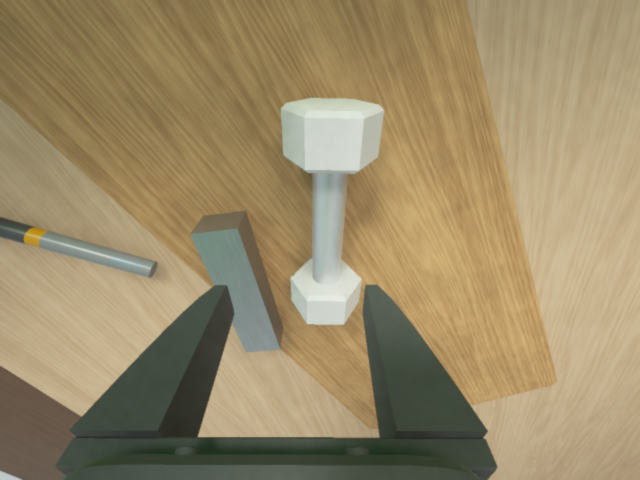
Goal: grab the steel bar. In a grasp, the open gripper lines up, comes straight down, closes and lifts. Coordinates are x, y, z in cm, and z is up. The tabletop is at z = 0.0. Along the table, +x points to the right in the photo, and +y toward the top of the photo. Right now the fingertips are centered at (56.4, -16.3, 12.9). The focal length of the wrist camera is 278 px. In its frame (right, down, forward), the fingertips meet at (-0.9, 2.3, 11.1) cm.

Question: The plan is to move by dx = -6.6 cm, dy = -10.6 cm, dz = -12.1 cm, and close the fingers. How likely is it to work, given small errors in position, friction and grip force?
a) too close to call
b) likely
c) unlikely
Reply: b
